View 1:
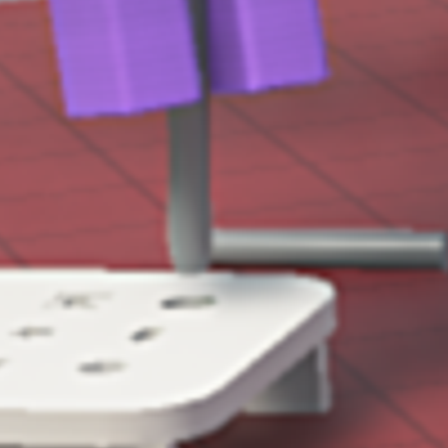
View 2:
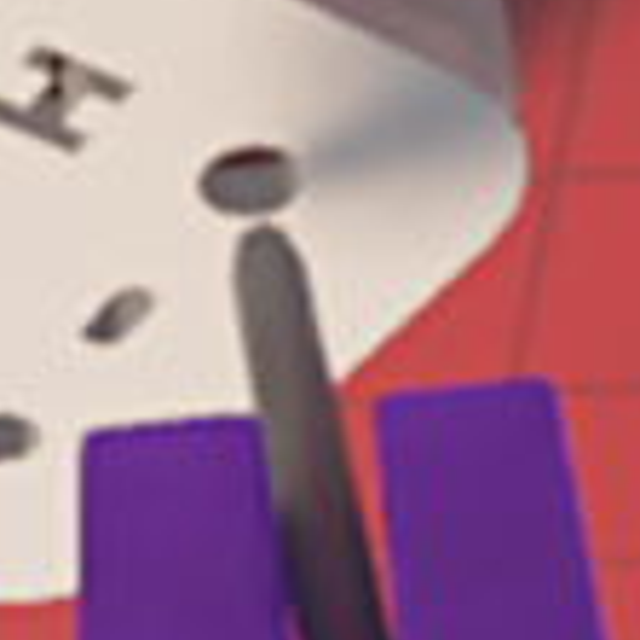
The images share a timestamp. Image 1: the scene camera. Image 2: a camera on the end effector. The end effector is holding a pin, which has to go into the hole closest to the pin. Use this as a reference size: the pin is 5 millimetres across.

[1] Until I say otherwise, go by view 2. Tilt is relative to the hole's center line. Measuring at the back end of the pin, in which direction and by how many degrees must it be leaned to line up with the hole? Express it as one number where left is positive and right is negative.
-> +4°
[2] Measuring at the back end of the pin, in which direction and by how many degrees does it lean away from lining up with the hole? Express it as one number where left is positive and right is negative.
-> -4°
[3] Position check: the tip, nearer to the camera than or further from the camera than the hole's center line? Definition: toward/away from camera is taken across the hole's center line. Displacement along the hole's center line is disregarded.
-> Further
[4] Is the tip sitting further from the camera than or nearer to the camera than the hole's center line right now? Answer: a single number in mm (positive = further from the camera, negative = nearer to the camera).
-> +1
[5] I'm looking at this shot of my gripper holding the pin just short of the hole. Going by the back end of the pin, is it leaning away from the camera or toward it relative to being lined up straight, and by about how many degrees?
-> Toward the camera, 2°
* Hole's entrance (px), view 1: (188, 302)
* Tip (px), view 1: (191, 272)
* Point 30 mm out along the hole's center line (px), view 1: (171, 47)
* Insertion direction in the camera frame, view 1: [0.08, 0.95, 0.29]
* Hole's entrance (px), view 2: (250, 182)
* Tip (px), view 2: (261, 242)
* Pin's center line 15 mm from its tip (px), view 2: (302, 439)
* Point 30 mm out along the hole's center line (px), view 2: (302, 608)
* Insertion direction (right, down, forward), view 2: [-0.12, -0.78, 0.61]
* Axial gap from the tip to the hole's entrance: 4 mm
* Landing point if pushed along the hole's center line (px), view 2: (255, 194)
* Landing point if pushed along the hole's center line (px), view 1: (193, 304)
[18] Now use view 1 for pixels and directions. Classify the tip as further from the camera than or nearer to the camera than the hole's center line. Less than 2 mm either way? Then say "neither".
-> neither
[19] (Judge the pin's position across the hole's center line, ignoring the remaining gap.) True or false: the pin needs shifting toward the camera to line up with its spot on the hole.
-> False
